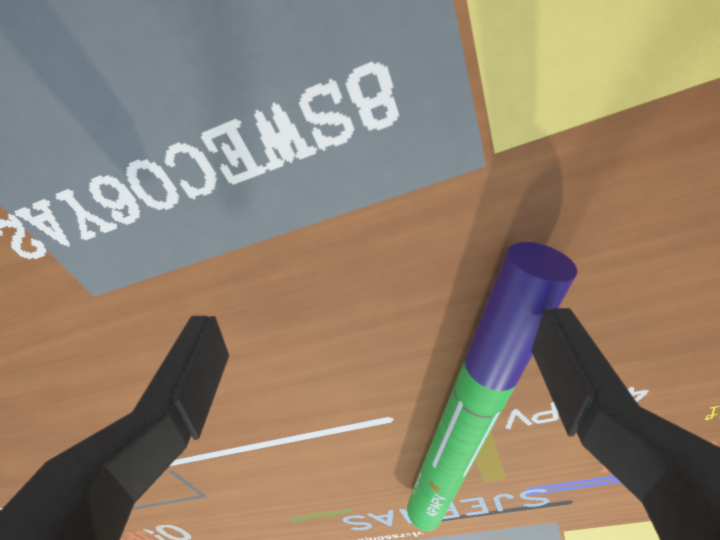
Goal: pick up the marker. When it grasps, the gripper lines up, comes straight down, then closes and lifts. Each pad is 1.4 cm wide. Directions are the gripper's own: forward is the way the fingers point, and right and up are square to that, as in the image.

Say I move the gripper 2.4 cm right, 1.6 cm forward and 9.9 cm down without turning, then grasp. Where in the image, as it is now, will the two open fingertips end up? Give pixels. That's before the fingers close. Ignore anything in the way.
[350, 471] and [530, 470]

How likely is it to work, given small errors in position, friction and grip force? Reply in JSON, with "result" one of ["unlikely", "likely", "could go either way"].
{"result": "likely"}
